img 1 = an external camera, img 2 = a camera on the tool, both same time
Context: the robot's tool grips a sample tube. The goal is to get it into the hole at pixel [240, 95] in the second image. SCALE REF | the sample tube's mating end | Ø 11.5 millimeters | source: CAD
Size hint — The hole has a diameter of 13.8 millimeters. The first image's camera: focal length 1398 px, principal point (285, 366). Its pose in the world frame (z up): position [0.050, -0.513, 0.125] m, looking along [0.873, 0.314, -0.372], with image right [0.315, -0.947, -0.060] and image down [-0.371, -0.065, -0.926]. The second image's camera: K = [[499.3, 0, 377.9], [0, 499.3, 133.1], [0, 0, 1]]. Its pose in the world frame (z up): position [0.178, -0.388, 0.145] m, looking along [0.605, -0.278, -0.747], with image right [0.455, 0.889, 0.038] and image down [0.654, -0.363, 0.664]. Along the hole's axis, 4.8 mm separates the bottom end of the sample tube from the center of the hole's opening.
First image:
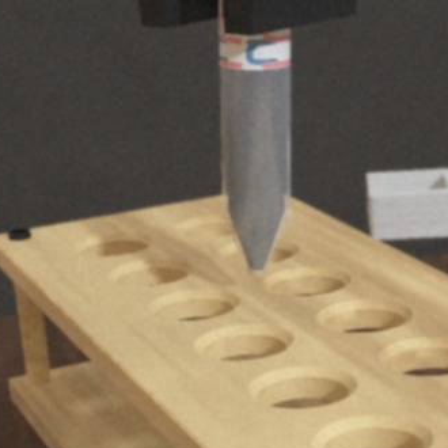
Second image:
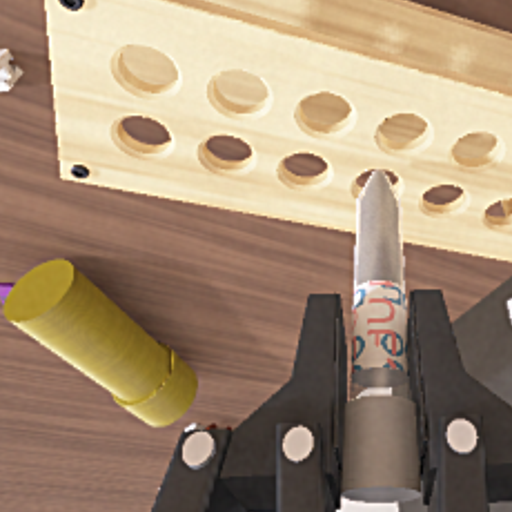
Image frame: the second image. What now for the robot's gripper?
Swing the sample tube's back end 3.1° closer to the camera, pivoting on its tip. Shift the sample tube 37.7 mm left and 18.1 mm closer to the camera. Then push it straight in.
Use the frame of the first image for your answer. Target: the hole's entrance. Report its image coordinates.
(302, 386)
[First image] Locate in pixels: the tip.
(256, 272)
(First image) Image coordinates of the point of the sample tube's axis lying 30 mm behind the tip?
(255, 101)
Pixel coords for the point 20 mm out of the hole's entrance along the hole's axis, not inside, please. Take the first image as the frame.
(294, 258)
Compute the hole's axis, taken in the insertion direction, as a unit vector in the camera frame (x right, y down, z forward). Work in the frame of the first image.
[0.06, 0.93, 0.37]
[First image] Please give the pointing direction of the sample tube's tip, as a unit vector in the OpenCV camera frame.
[0.00, 0.93, 0.36]
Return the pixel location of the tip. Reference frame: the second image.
(378, 171)
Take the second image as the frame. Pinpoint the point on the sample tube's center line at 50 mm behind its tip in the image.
(380, 356)
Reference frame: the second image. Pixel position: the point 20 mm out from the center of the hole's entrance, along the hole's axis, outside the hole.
(224, 151)
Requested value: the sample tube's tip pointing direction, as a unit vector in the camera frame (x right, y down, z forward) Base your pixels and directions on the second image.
[0.00, -0.70, 0.71]
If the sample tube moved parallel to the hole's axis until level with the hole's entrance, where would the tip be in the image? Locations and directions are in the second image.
(378, 159)
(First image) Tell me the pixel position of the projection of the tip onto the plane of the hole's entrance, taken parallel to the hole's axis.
(258, 298)
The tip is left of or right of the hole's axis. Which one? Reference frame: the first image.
left
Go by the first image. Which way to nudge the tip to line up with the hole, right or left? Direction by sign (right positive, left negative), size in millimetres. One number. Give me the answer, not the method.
6.1
